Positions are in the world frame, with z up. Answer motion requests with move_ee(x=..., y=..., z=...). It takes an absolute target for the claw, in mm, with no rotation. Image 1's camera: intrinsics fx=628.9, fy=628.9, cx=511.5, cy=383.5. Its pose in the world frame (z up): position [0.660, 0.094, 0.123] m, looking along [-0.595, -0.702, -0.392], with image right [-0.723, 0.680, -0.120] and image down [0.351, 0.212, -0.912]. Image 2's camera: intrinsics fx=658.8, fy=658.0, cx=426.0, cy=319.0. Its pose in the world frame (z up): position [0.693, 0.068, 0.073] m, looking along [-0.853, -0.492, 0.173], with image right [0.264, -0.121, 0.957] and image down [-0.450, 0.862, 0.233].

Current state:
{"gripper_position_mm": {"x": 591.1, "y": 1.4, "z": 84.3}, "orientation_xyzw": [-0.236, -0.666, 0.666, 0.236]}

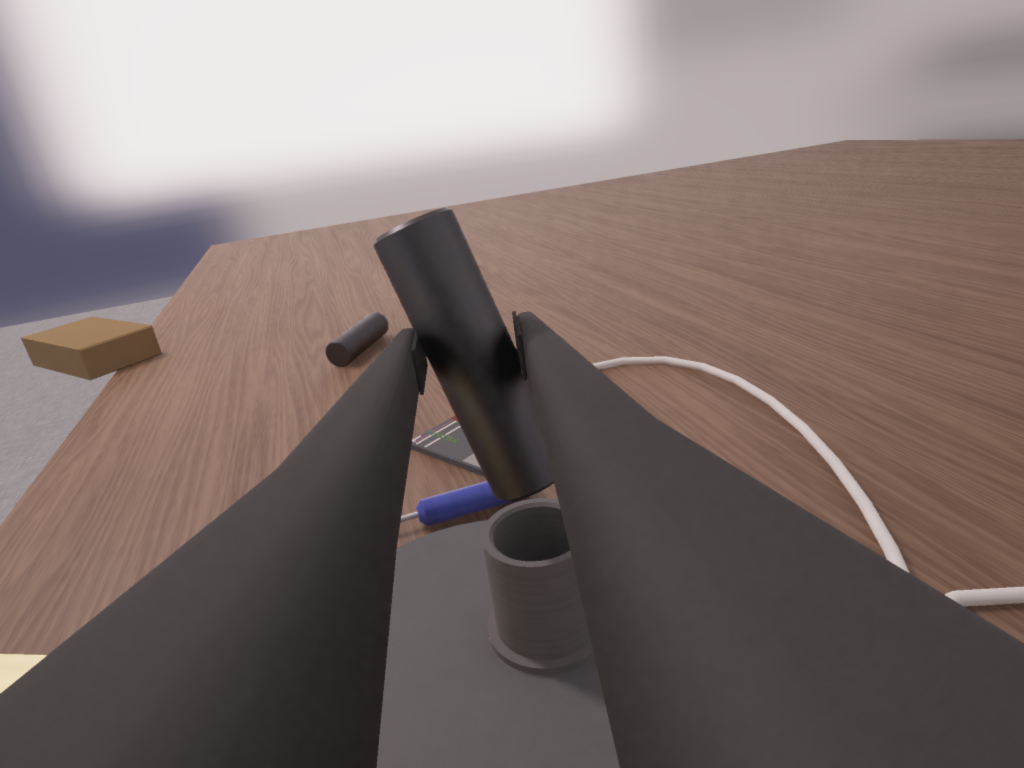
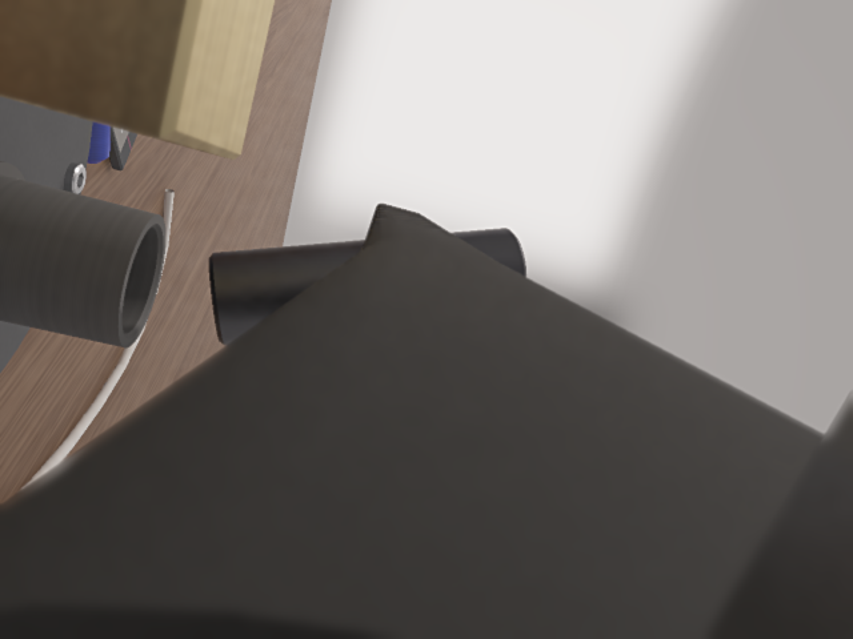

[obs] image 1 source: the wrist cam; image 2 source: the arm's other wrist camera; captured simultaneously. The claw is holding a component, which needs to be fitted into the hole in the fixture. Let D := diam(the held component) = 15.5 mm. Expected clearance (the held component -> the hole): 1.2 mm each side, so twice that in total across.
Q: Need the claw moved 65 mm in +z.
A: move_ee(x=591.1, y=1.4, z=149.3)
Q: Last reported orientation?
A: [-0.236, -0.666, 0.666, 0.236]
